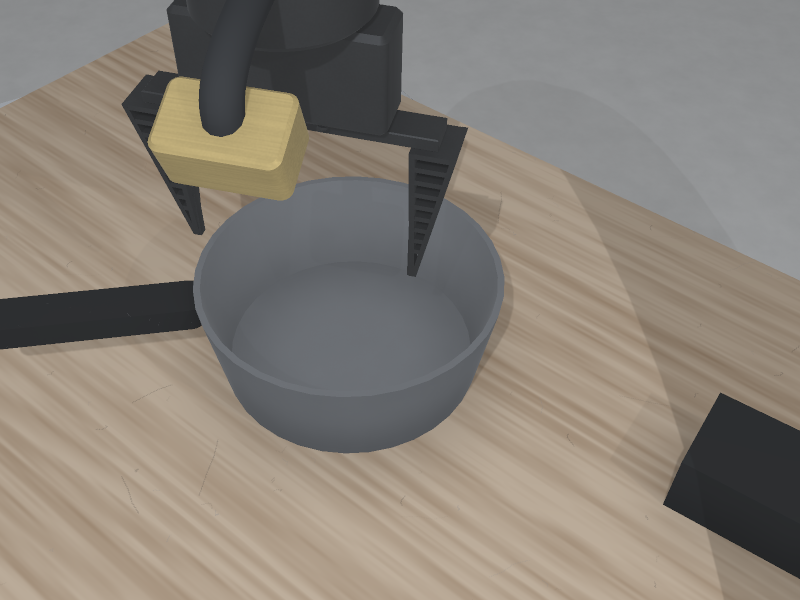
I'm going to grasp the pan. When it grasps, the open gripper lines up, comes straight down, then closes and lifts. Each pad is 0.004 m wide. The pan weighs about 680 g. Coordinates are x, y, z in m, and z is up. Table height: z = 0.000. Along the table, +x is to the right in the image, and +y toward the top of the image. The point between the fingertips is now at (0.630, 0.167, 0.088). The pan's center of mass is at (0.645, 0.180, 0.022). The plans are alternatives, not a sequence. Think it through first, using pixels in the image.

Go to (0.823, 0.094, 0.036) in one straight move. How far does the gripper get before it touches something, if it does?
Path of the gripper's tip: (303, 252) to (703, 442)
Height above the table: 0.088 m to 0.036 m
After 0.142 m, a finger hits the pan at (459, 358).
Answer: About 0.142 m

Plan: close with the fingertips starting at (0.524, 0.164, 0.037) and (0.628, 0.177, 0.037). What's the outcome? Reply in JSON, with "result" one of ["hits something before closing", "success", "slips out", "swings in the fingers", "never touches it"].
Open fingertips: (108, 323) and (308, 309)
Their height above the table: 0.037 m
Way in: a finger hits the pan at (100, 295).
Answer: {"result": "hits something before closing"}
